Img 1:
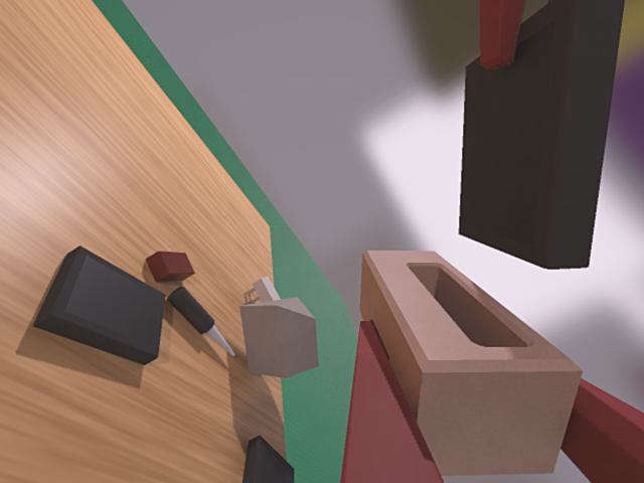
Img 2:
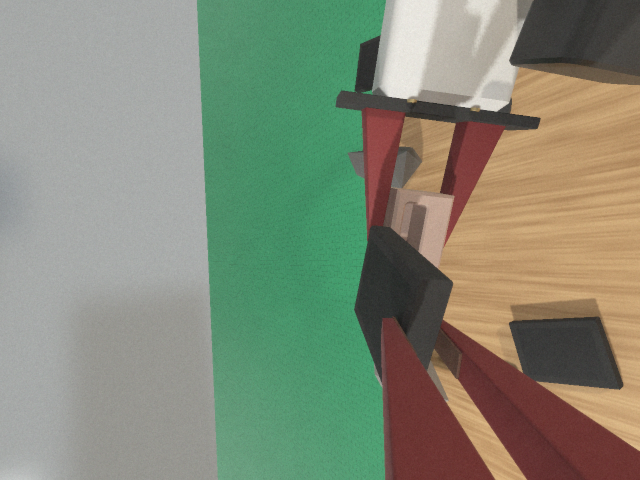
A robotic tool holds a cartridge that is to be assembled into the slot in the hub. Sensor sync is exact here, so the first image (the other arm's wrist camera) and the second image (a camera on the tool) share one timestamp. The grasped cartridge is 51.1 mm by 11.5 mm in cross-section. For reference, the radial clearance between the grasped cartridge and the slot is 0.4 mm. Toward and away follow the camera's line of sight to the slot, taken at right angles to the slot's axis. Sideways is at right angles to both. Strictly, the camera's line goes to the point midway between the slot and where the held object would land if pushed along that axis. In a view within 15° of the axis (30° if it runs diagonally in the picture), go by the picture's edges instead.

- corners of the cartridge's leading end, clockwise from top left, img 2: [370, 224], [392, 227], [373, 313], [353, 311]
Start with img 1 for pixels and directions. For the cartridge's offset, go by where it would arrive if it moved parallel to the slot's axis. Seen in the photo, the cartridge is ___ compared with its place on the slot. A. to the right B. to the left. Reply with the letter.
A
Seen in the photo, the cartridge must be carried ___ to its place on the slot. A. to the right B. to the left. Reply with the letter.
B
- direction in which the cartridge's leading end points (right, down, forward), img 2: [-0.09, -0.31, 0.95]
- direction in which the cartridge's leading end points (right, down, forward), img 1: [0.05, 0.98, 0.20]
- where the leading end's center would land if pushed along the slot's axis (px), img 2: [367, 264]
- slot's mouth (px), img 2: [408, 249]
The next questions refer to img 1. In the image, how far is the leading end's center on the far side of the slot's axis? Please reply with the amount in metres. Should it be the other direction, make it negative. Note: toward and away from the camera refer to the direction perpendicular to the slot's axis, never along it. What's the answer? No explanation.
+0.0214
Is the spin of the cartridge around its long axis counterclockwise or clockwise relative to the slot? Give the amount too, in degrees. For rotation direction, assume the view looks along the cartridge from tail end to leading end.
clockwise, 1°
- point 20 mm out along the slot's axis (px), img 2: [422, 259]
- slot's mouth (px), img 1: [453, 292]
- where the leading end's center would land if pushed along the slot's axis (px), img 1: [502, 277]
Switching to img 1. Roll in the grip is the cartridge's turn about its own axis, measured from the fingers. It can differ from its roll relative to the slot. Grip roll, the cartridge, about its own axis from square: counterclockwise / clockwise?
clockwise
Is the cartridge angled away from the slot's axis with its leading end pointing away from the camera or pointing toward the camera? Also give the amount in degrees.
toward, 2°
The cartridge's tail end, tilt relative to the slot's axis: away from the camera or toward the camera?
away
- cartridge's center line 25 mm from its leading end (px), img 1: [513, 169]
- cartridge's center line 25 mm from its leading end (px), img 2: [385, 293]
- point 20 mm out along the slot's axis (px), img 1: [462, 228]
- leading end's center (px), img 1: [507, 246]
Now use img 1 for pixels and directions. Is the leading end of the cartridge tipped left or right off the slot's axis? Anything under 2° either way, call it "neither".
right
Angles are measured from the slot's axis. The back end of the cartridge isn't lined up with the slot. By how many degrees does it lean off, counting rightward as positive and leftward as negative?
-5°
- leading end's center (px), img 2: [372, 271]
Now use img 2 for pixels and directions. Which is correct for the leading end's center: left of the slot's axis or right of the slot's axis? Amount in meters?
left, 0.0234 m
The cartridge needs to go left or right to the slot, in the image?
Right
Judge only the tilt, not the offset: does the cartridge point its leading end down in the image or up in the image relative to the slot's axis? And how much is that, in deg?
up, 5°
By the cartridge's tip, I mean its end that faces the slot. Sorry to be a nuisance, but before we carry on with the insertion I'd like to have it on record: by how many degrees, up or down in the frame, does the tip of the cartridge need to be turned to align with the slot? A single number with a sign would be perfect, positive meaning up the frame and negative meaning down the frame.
-5°
